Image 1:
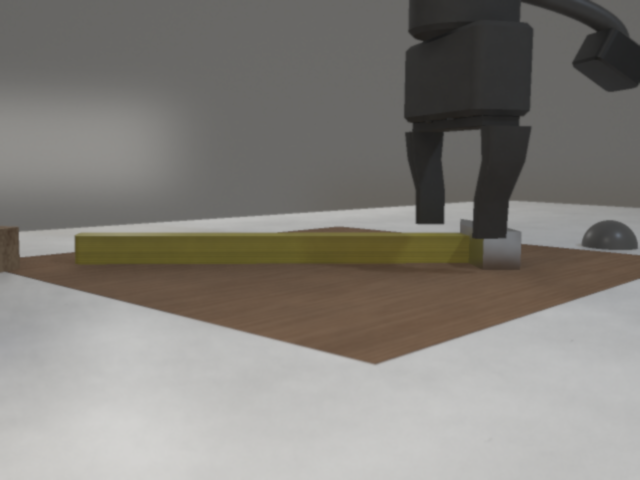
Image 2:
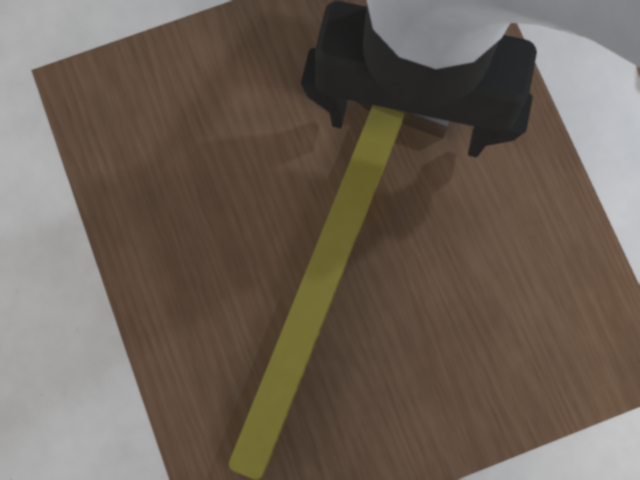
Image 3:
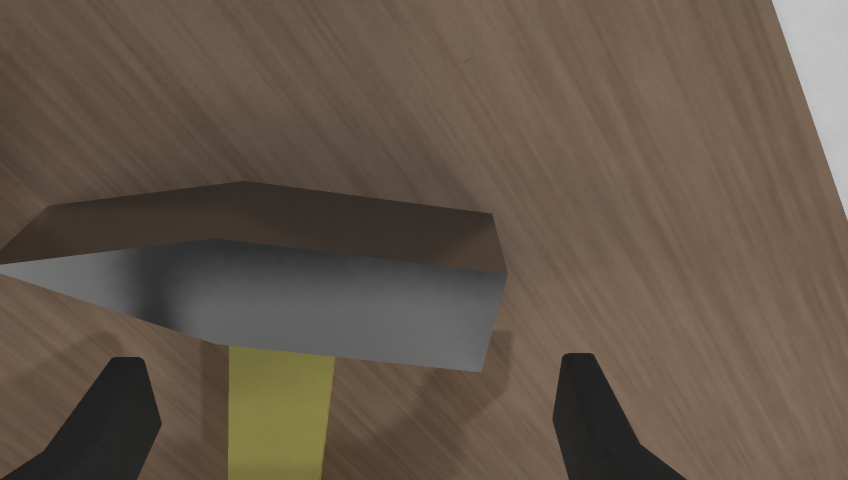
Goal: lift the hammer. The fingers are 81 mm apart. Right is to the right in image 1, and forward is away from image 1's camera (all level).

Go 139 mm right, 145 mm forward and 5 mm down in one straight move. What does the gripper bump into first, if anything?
The hammer
